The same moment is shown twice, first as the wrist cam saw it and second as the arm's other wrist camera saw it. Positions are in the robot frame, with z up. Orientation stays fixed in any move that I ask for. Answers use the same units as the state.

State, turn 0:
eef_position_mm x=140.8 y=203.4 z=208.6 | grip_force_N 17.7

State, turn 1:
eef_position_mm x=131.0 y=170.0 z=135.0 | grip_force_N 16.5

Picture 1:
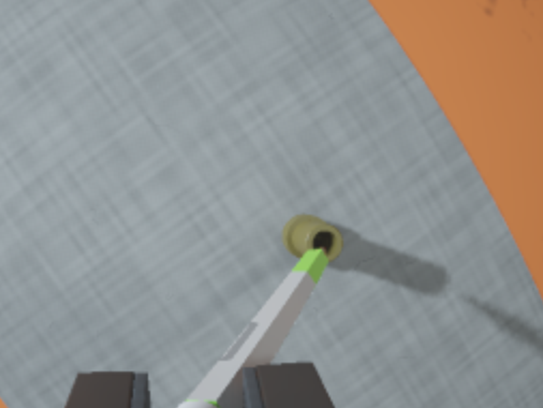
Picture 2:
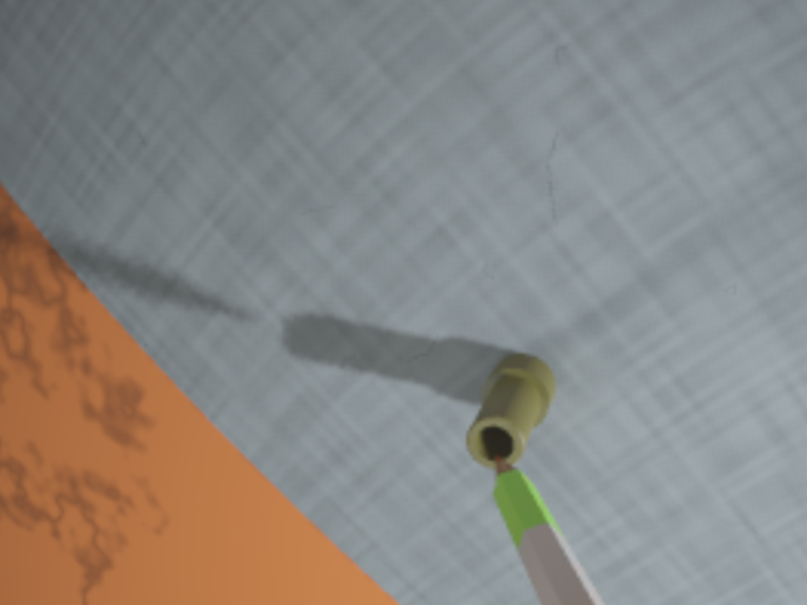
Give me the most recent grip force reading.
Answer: 16.5 N

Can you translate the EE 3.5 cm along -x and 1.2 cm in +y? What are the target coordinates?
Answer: x=96.0 y=182.0 z=135.0

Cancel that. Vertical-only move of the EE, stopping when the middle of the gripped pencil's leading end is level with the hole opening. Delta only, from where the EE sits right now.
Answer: x=0.0 y=0.0 z=-8.3
